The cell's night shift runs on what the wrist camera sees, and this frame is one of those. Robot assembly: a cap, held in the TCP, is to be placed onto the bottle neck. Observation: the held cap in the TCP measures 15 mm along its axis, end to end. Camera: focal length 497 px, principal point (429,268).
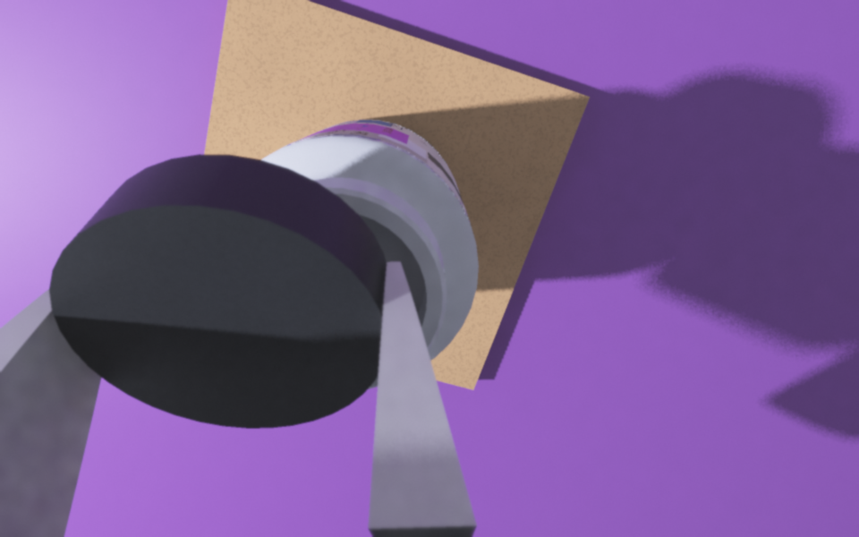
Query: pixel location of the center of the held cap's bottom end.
(250,280)

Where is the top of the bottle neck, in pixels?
(335,299)

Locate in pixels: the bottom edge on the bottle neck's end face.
(341,391)

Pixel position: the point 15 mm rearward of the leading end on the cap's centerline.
(227,339)

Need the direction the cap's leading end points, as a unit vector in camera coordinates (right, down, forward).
[-0.02, -0.64, 0.77]

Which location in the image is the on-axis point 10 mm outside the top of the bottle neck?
(326,320)

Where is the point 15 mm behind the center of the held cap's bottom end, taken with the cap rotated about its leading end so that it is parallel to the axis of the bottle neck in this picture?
(220,314)

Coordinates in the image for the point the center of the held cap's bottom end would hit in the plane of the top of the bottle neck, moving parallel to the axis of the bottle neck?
(264,264)

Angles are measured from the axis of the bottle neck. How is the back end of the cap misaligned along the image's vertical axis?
Tilted down

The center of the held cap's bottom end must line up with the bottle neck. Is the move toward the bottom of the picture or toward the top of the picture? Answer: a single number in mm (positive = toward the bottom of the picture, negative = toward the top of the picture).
8.0

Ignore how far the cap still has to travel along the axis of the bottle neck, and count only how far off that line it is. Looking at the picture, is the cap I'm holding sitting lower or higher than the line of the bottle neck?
higher
